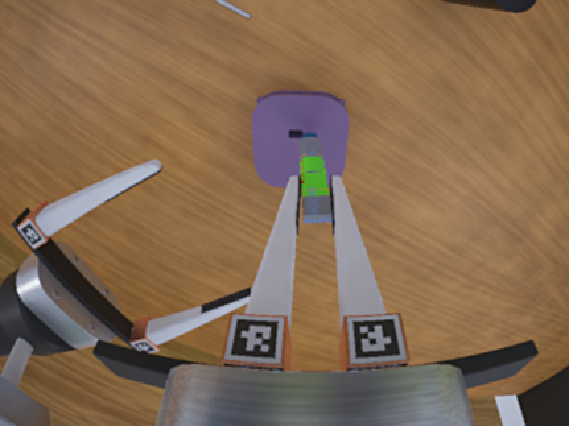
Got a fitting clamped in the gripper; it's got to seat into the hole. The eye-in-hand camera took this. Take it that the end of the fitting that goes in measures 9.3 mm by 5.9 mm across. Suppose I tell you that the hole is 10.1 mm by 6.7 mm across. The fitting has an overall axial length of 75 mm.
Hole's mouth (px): (295,134)
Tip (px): (309,136)
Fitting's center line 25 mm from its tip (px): (311,157)
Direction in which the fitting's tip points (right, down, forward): [-0.07, -0.58, 0.81]
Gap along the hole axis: 7.3 mm
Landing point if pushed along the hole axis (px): (309,131)
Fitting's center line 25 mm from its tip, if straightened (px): (308,154)
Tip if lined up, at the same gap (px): (295,138)
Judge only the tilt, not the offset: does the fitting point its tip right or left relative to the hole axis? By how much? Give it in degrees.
Left, 4.5 degrees
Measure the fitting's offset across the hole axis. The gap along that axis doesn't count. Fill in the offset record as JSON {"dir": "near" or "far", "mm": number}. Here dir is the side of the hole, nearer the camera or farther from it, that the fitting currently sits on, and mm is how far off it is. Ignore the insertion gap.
{"dir": "near", "mm": 2.8}
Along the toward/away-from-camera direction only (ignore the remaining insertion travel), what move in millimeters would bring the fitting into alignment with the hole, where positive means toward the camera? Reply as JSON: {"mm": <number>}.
{"mm": -2.8}
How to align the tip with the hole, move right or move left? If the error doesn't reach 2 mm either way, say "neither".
Left
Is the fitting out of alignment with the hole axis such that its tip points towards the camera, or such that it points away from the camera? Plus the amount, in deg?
Towards, 4.9 degrees
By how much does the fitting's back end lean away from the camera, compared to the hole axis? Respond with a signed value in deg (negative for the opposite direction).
4.9
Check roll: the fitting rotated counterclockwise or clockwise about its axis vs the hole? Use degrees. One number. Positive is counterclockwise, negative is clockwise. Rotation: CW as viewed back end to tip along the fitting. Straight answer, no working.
2.4
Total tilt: 6.6 degrees
